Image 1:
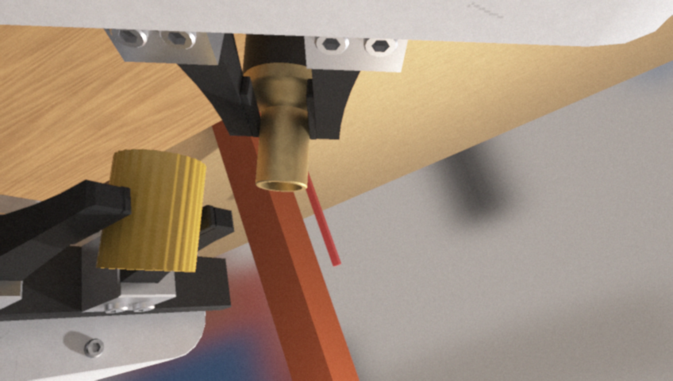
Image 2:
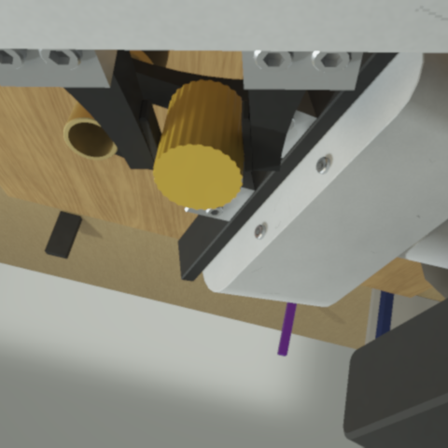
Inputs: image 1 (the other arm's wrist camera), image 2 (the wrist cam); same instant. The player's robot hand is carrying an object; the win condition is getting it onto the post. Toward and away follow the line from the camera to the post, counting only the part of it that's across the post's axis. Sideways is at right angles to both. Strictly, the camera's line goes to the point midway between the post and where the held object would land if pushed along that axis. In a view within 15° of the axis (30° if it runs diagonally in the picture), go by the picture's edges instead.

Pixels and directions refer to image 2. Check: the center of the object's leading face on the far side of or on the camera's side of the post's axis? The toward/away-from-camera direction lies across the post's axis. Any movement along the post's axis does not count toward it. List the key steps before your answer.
Image 2: leading end at (208,114), post at (90,140)
Image 1: leading end at (161,161), post at (281,186)
Let g be the gap along the axis, d the offset away from image 2's camera, and s the offset to the right in image 2
s ≈ 24.2 mm
In image 2 it looks -15.9 mm out along the axis: 0.68 g + 0.73 d - 0.1 s = -15.9
In image 1 it looks -3.5 mm out along the axis: 0.98 g - 0.06 d - 0.2 s = -3.5
Solving: g = 0.2 mm, d = -18.7 mm
So: Camera's side
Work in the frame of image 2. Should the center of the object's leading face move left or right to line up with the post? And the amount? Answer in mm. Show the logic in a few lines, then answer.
Leading end at (208,114), post at (90,140)
Gap along the axis ≈ 0.2 mm
Pushed straight on, it lands at (208,113)
Its miss has a component of 105.6 px right
Scale that way ≈ 4.36 px/mm
Offset = 105.6 / 4.36 = 24.2 mm
So: Left, 24.2 mm
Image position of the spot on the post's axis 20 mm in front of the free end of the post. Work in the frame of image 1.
(276,265)
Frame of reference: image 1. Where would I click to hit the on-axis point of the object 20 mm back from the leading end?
(148,258)
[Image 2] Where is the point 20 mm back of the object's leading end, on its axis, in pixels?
(199,172)
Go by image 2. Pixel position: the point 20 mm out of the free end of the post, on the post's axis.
(67,198)
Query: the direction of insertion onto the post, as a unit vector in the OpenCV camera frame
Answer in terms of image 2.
[0.02, -0.74, 0.67]
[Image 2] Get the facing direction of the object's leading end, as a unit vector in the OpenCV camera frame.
[0.02, -0.74, 0.67]
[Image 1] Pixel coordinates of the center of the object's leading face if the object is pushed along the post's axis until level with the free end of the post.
(161,161)
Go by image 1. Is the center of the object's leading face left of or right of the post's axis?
Left
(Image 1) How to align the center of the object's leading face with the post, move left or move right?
Right
